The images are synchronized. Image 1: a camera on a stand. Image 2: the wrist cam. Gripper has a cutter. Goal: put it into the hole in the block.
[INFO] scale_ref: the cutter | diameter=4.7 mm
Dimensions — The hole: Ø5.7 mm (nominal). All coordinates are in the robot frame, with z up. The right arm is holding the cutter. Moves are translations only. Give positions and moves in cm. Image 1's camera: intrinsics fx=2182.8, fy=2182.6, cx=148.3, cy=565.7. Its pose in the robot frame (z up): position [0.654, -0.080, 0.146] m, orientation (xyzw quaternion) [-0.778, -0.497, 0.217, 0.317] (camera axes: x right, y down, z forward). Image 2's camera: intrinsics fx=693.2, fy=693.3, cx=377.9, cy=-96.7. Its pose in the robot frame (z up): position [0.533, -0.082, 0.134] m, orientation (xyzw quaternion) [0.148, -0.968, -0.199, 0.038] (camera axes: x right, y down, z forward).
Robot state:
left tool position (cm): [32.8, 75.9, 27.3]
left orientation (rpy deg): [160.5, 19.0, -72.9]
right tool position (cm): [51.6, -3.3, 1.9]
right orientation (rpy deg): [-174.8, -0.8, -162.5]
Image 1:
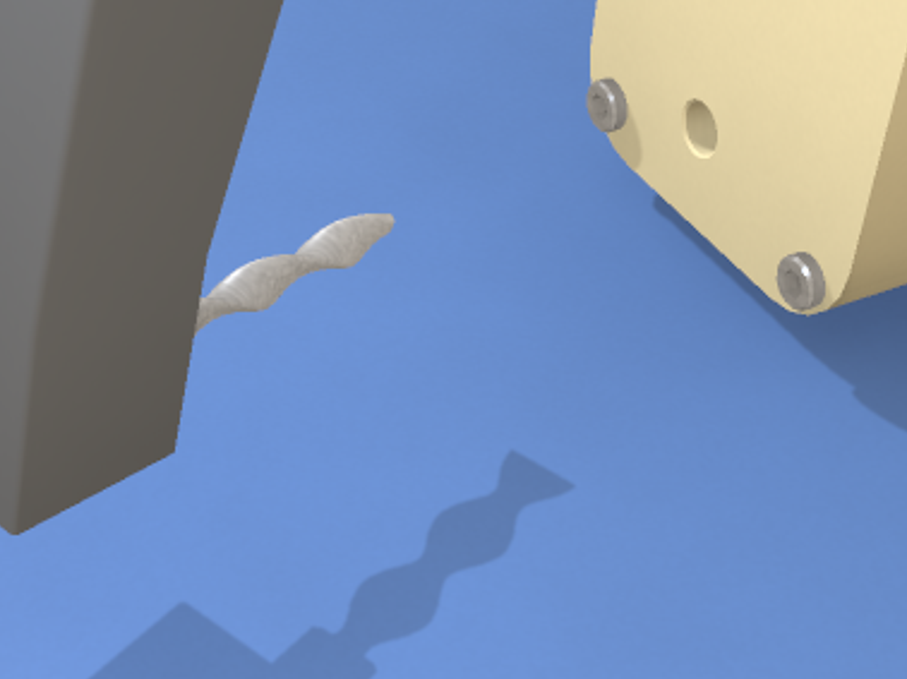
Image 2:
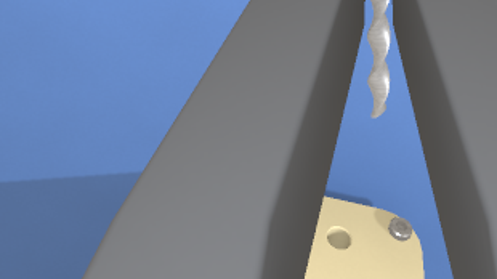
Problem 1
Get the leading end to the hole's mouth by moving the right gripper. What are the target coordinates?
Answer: [51.3, 0.7, 1.7]
